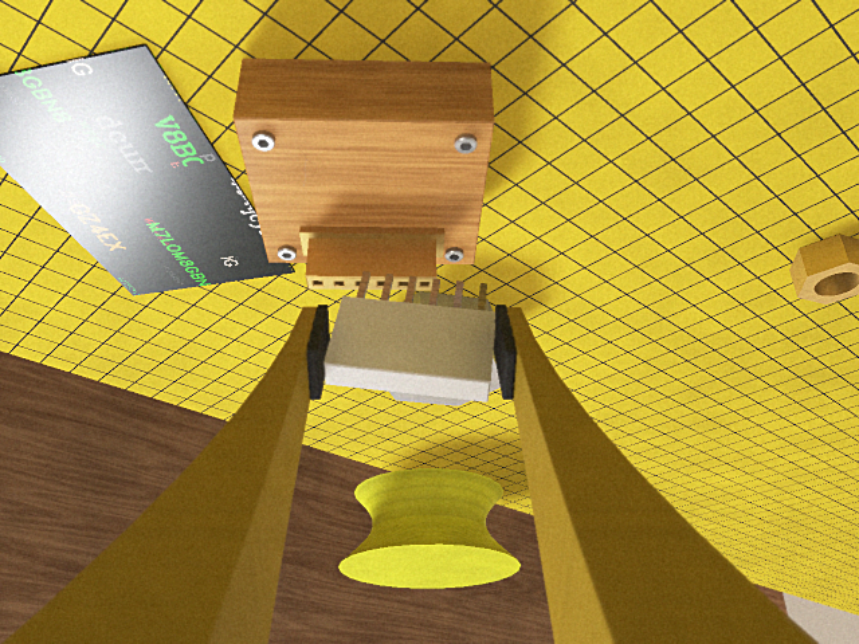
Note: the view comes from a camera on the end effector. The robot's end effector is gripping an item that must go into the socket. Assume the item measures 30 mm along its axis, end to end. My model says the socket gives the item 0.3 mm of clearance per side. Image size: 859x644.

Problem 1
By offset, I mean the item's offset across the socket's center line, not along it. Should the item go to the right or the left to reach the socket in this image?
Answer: The left
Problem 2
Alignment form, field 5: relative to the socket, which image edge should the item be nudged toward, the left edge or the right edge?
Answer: Left edge
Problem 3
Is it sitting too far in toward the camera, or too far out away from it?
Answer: Too far in toward the camera
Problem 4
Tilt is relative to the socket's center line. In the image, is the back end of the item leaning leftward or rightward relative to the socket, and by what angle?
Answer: Leftward, 8°
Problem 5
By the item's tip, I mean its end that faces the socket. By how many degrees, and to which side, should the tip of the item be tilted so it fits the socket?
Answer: 8° to the left
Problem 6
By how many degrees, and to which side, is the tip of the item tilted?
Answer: 8° to the right
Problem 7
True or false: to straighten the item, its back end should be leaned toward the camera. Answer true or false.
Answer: false
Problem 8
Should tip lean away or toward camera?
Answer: toward
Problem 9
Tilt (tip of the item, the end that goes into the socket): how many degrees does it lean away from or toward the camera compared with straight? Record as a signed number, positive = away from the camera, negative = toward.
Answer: 14°
